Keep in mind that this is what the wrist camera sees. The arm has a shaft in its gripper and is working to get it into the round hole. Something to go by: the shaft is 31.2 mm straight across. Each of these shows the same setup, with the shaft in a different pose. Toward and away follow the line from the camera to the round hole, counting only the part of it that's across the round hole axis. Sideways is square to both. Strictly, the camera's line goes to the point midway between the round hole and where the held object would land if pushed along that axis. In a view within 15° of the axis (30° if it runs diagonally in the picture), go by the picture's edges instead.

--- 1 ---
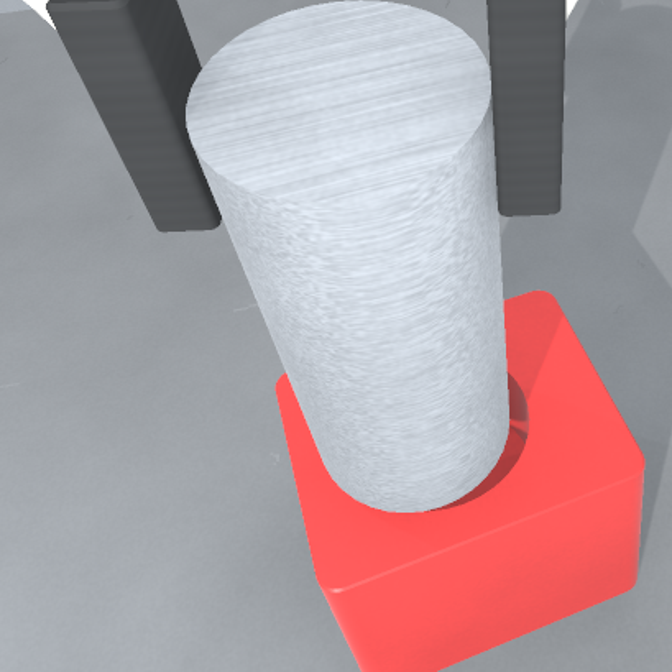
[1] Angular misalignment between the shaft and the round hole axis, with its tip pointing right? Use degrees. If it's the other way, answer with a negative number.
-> -1
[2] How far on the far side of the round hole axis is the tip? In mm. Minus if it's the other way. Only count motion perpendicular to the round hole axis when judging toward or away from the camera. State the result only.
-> -1.1
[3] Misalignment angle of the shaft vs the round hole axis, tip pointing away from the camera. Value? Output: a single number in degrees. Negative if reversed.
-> 6
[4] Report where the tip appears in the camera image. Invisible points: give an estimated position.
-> (414, 420)
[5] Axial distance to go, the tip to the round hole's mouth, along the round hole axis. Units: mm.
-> 3.9 mm

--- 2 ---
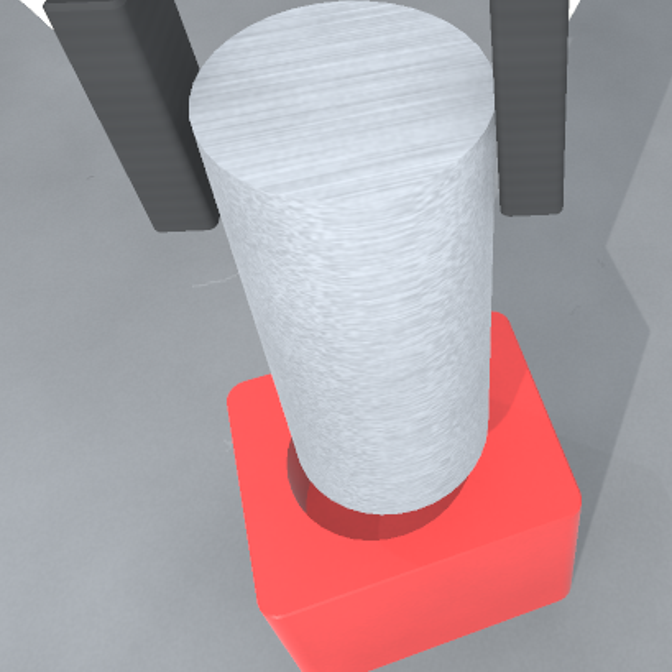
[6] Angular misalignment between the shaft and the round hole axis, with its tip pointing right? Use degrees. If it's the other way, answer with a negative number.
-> -2
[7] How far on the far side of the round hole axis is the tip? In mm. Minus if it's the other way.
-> -1.4
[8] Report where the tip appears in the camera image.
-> (392, 422)
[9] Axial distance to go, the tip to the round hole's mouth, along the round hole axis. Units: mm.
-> 10.2 mm

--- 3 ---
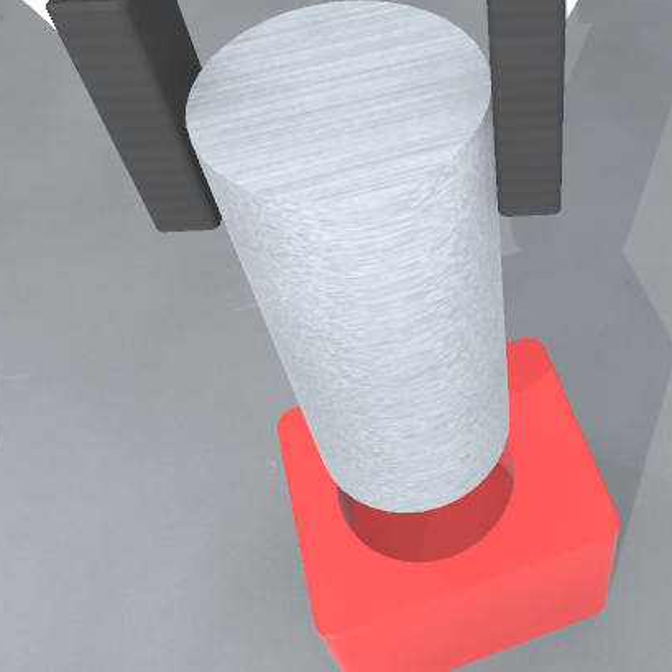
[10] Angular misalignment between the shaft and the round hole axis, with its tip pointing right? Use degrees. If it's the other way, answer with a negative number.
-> 0
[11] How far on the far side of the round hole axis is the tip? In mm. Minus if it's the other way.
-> 0.0
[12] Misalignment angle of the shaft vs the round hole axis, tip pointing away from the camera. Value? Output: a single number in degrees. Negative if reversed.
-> 0
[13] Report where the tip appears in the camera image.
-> (414, 420)
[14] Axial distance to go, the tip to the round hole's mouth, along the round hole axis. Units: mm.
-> 19.5 mm

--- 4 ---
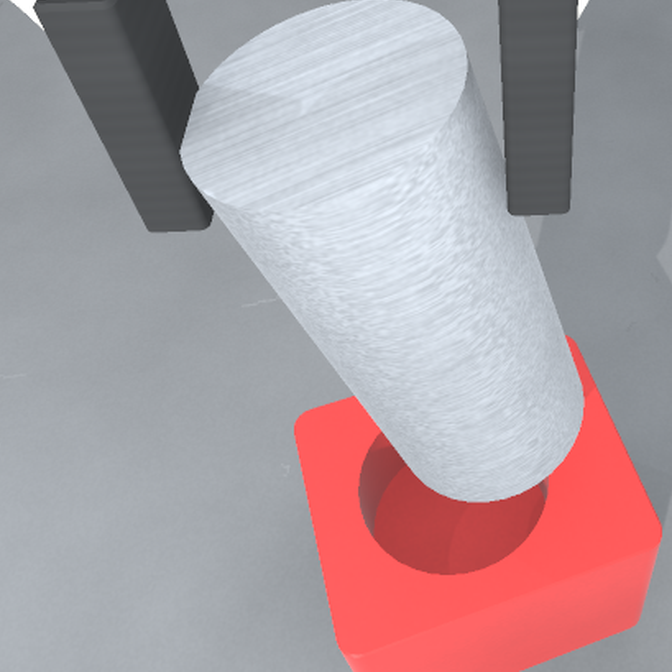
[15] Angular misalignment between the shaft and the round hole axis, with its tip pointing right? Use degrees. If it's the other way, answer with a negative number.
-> 12
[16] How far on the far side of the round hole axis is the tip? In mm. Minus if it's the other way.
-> 5.6
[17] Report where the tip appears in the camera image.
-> (489, 409)
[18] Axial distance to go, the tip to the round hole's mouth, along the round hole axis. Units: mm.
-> 11.6 mm

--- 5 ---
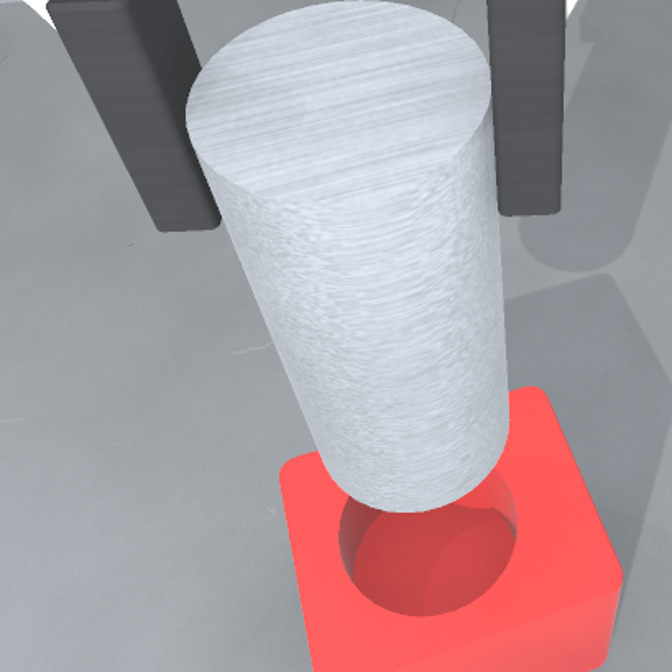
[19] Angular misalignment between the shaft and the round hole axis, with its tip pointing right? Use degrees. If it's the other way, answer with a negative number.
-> 1
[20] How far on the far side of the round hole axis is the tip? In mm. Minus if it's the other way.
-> 6.4
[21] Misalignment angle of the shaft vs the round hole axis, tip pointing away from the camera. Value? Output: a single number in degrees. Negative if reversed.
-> 2
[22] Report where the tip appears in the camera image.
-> (414, 420)
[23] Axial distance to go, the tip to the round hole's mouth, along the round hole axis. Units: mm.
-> 24.9 mm

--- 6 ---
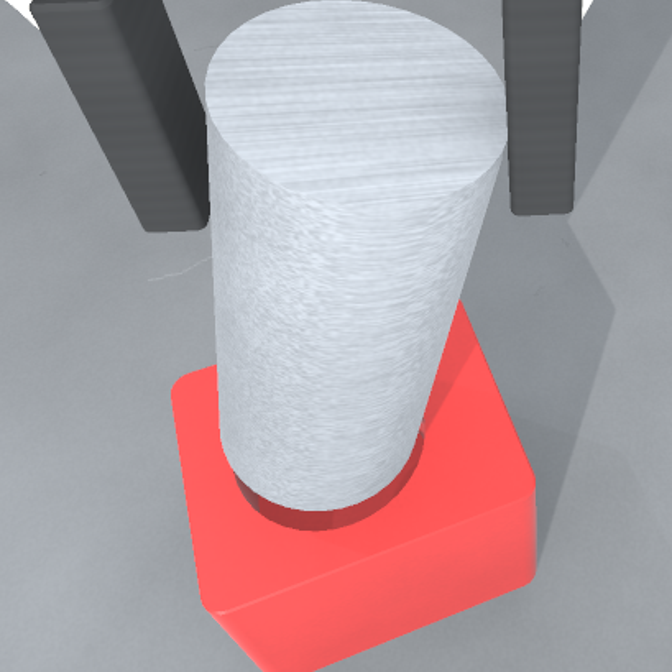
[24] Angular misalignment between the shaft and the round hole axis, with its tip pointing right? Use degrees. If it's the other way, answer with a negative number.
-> -13
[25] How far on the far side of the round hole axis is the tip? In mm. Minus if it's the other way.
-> 0.2
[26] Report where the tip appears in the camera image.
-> (321, 417)
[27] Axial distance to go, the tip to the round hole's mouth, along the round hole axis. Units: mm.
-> 6.5 mm

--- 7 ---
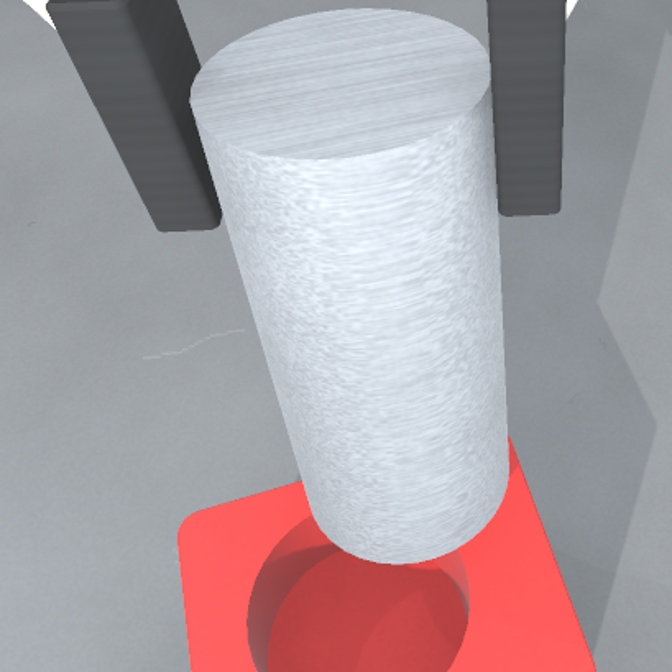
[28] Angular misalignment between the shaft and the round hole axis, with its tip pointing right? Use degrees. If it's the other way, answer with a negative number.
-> 2
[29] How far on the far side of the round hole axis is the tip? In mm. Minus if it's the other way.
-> 16.5
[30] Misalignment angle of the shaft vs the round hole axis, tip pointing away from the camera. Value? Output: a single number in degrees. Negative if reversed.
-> -10
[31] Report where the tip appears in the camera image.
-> (409, 471)
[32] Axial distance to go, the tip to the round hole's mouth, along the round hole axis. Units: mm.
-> 4.5 mm

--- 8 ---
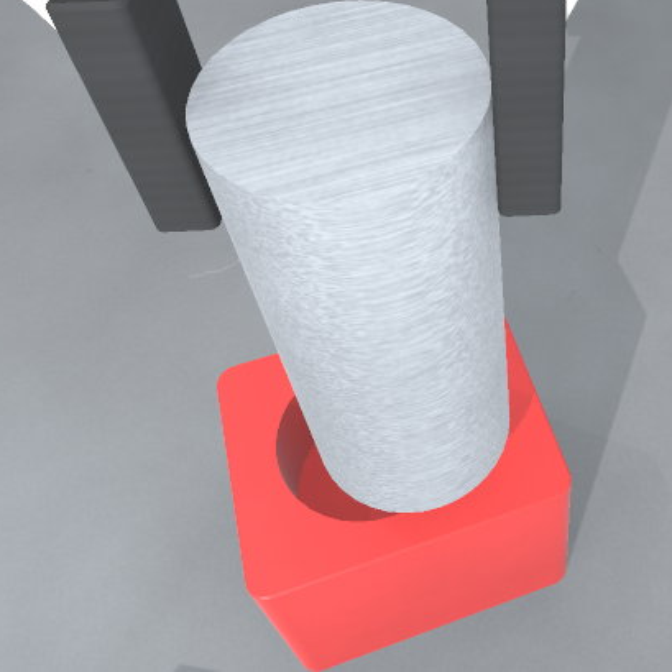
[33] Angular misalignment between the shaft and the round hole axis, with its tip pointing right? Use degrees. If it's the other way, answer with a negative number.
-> 0
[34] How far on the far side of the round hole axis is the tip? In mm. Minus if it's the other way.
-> -4.9
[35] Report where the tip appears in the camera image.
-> (414, 420)
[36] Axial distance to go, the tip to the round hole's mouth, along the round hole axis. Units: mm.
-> 7.7 mm
